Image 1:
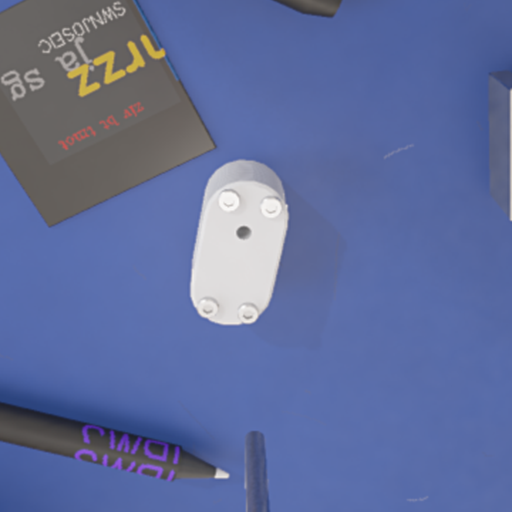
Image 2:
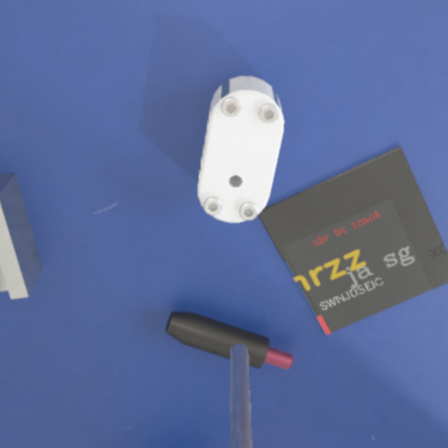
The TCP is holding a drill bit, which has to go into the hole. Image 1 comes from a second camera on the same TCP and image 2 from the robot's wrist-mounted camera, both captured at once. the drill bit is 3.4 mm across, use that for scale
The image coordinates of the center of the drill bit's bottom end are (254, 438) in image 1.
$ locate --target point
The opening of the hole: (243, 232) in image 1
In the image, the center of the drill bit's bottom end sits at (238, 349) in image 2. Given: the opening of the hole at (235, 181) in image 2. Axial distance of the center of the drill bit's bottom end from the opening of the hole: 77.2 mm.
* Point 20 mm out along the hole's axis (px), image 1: (246, 270)
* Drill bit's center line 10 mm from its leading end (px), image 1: (256, 478)
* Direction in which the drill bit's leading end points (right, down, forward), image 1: [-0.05, -0.29, 0.95]
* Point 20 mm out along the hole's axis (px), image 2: (236, 212)
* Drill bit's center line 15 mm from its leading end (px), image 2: (240, 412)
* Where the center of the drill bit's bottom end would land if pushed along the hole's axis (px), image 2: (236, 181)
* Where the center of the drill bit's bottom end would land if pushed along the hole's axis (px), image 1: (243, 232)

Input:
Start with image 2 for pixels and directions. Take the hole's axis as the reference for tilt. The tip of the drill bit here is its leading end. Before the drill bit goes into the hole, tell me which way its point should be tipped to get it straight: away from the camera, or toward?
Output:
Away
